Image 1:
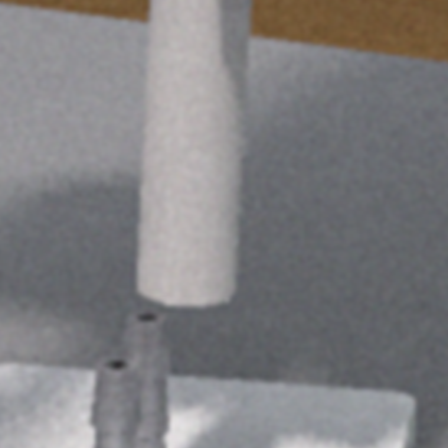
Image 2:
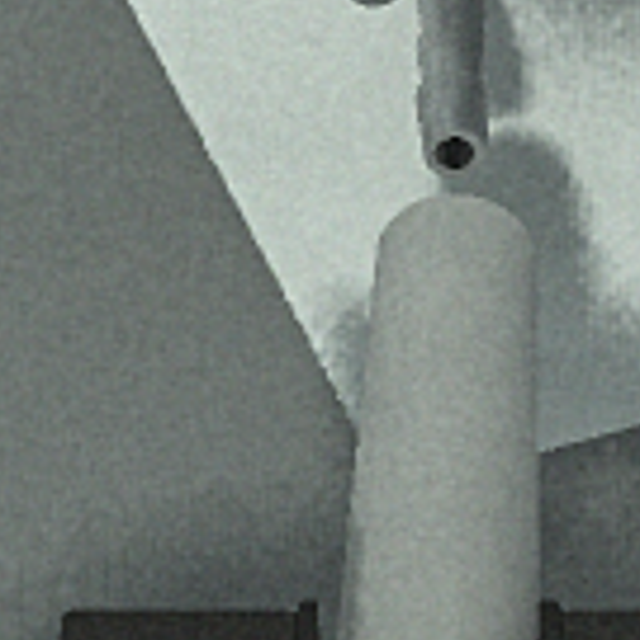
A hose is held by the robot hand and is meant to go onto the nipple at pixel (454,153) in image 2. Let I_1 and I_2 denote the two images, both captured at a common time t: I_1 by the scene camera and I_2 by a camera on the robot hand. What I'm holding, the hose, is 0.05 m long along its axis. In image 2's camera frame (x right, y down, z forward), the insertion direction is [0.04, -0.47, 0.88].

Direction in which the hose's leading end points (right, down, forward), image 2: [0.08, -0.46, 0.88]
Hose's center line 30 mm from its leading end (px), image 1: [199, 28]
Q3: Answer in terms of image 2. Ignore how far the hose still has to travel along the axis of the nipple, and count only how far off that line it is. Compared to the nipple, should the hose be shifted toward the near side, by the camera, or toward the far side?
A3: Toward the near side, 8 mm.
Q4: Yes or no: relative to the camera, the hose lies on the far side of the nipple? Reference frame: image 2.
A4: Yes
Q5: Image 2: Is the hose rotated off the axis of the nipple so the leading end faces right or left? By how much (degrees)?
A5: Right, 2°
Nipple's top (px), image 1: [147, 317]
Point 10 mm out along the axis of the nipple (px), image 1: [148, 228]
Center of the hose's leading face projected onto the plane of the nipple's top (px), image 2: [456, 249]
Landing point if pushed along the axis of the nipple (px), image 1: [185, 296]
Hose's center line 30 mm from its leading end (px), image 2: [439, 595]
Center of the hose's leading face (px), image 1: [186, 290]
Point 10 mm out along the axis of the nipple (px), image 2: [455, 247]
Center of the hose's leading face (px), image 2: [457, 256]
